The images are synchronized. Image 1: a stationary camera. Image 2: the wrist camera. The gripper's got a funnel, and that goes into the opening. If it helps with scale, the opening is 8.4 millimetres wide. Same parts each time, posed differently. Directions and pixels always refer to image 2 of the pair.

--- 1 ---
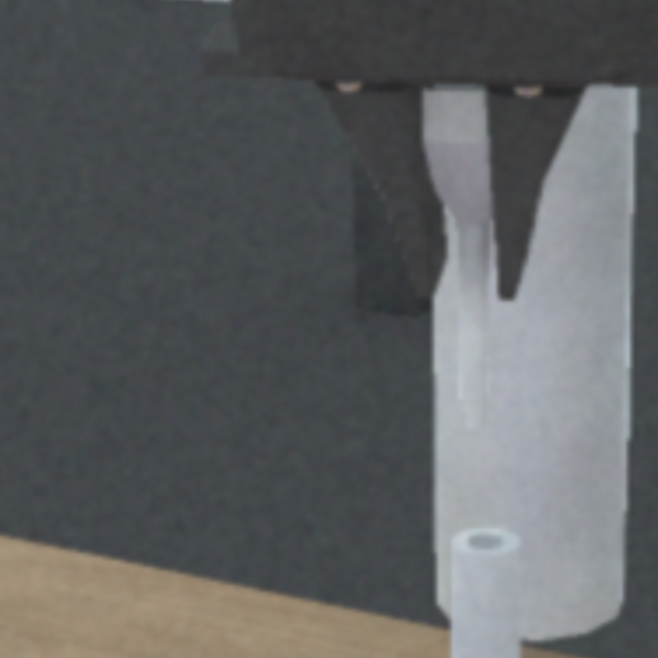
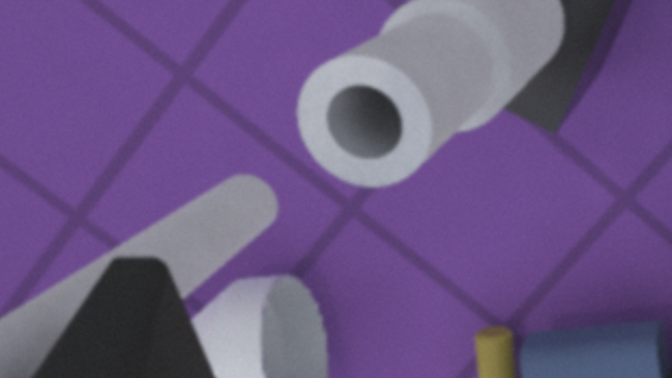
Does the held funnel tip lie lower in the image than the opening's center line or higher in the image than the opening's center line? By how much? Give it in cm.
0.12 cm lower

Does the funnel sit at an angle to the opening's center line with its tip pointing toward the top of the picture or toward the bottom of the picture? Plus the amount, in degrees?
0 degrees

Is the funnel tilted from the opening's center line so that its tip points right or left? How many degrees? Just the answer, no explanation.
0 degrees
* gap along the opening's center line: 2.72 cm

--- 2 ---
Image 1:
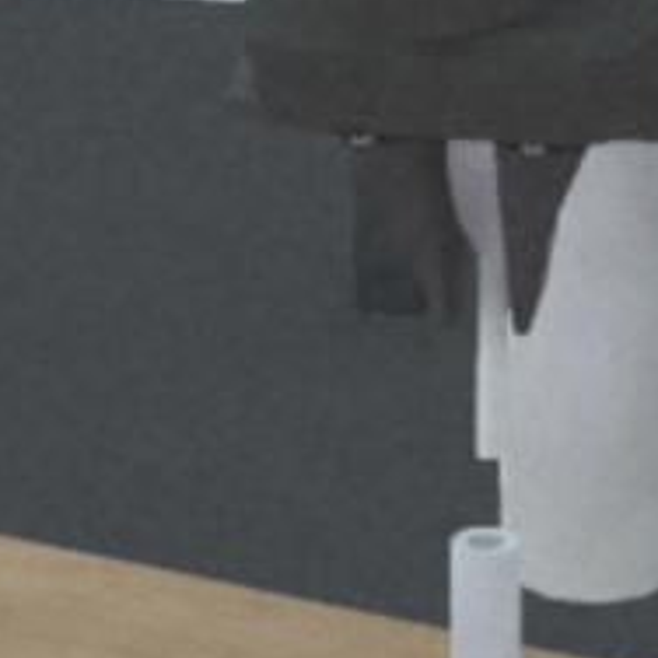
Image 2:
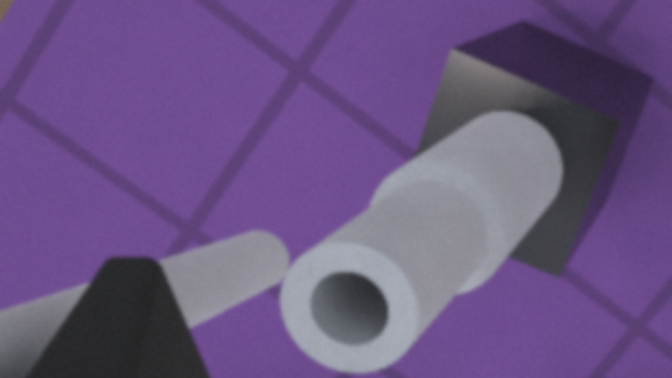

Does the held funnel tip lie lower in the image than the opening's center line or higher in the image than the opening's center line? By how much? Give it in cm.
0.98 cm higher

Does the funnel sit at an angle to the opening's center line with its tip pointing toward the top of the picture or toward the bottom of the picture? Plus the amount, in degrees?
5 degrees down

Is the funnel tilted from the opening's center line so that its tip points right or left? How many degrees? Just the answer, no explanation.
0 degrees
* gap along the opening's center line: 1.58 cm

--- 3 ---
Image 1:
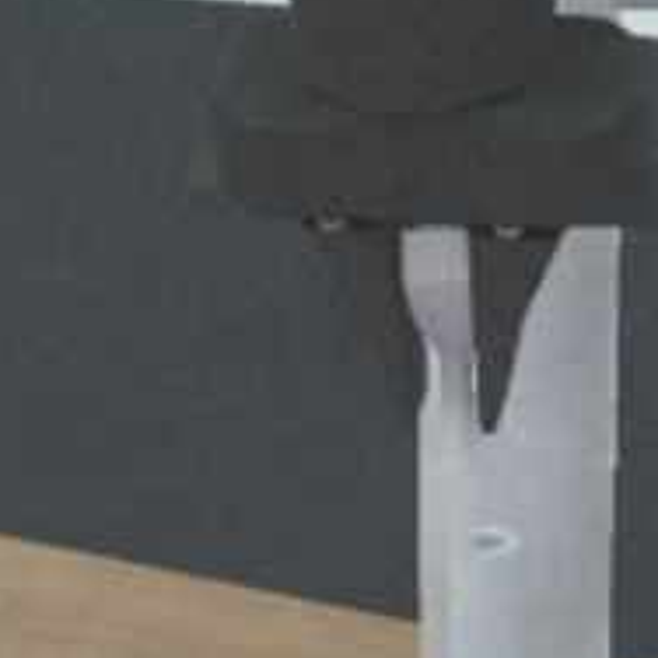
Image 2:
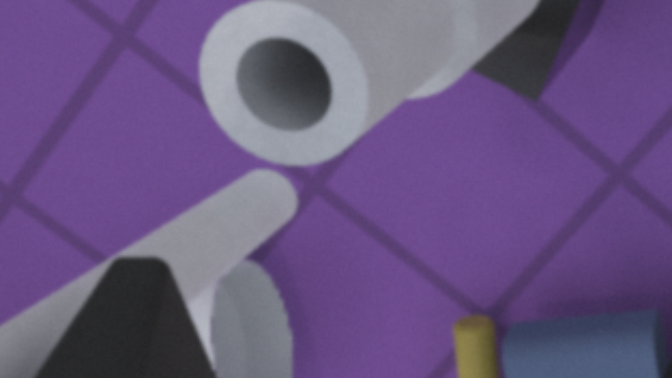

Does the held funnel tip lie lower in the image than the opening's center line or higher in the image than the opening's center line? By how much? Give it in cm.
0.98 cm lower

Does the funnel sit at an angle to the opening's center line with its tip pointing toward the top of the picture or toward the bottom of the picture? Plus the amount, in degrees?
0 degrees

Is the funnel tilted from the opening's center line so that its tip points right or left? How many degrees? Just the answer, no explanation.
2 degrees right
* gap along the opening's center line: 0.17 cm

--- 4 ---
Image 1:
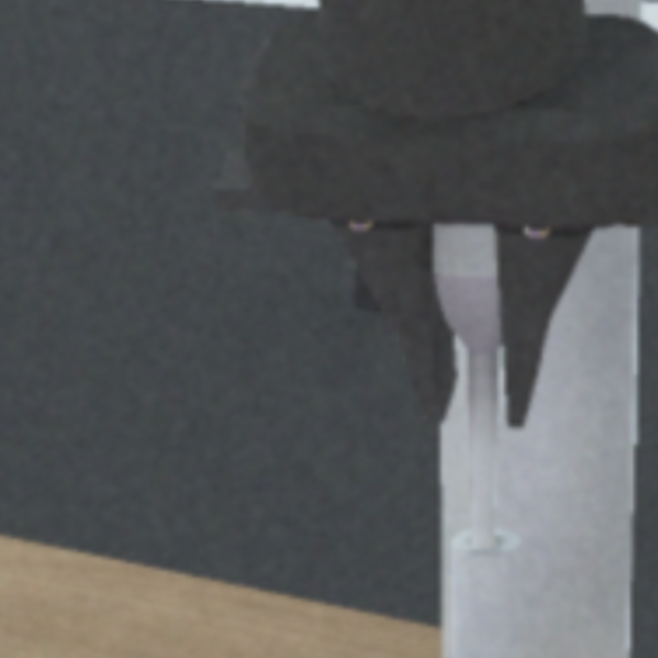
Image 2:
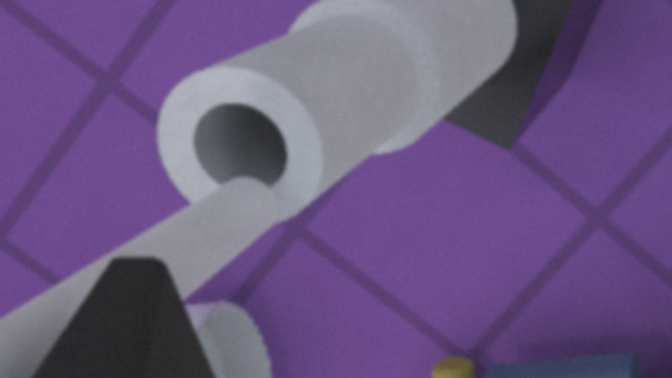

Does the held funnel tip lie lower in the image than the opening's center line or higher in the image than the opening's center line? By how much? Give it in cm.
0.49 cm lower

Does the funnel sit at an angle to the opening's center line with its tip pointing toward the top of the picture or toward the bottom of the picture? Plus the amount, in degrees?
0 degrees

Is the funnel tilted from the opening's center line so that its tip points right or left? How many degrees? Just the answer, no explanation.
0 degrees
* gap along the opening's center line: 0.14 cm
